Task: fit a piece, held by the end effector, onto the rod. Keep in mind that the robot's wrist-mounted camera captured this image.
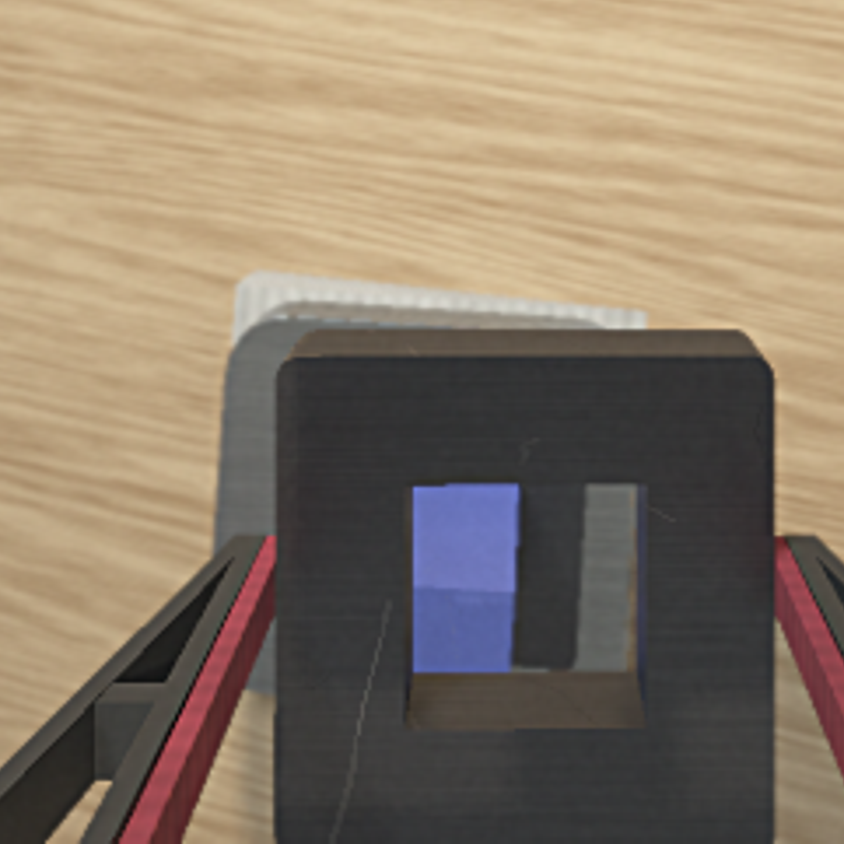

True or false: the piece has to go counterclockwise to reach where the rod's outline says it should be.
False.
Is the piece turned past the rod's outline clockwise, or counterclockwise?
counterclockwise
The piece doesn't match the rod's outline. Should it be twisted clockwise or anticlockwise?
clockwise
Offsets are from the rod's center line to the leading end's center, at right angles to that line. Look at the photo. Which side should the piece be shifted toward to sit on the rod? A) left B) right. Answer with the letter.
A
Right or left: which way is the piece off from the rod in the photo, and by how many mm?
Right, 9.6 mm
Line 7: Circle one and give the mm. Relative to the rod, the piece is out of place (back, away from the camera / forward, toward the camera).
Forward, toward the camera, 39.6 mm
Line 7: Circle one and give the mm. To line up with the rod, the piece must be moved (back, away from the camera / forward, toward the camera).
Back, away from the camera, 39.6 mm
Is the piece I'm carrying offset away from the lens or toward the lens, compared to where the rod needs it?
It's offset toward the lens.
